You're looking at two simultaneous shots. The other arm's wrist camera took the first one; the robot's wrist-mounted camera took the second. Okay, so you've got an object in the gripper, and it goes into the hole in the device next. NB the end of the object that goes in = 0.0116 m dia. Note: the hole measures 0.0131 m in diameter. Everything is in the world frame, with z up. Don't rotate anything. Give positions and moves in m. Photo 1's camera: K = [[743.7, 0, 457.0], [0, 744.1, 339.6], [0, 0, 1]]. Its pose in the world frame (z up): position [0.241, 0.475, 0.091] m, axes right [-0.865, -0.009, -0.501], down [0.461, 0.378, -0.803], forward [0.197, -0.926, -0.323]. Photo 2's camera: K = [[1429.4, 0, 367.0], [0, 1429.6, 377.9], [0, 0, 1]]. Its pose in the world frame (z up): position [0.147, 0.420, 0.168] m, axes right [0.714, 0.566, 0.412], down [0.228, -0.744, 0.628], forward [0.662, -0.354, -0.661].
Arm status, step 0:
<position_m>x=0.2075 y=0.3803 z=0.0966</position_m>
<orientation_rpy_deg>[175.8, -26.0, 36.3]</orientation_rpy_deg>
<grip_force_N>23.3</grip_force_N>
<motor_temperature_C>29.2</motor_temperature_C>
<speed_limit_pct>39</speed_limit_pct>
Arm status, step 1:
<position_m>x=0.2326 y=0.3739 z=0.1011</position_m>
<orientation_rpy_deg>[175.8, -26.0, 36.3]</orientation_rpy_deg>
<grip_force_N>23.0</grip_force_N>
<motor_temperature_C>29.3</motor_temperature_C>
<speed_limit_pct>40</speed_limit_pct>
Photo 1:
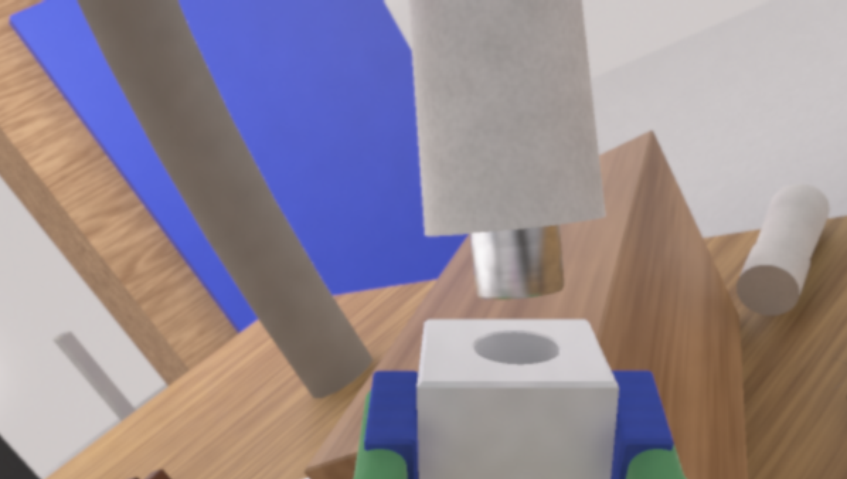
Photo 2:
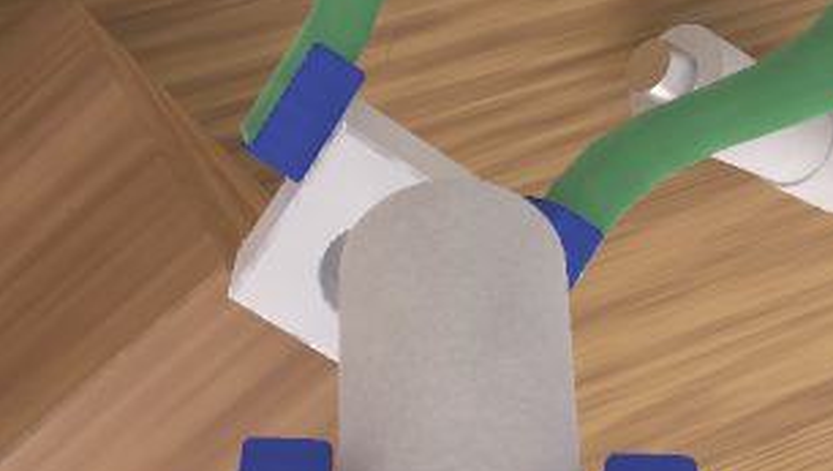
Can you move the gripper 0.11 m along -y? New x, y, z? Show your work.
Now at x=0.2326 y=0.3739 z=0.1011
Move by x=0.0000 y=-0.1100 z=0.0000
x: 0.2326 + 0.0000 = 0.2326
y: 0.3739 - 0.1100 = 0.2639
z: 0.1011 + 0.0000 = 0.1011
Answer: x=0.2326 y=0.2639 z=0.1011
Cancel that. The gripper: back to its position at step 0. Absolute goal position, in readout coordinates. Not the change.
x=0.2075 y=0.3803 z=0.0966
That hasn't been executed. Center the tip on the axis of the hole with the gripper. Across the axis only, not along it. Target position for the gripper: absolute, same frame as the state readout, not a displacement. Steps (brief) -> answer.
Now at x=0.2326 y=0.3739 z=0.1011
Move by x=-0.0007 y=-0.0130 z=-0.0004
x: 0.2326 - 0.0007 = 0.2319
y: 0.3739 - 0.0130 = 0.3609
z: 0.1011 - 0.0004 = 0.1007
Answer: x=0.2319 y=0.3609 z=0.1007
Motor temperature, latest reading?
29.3 C
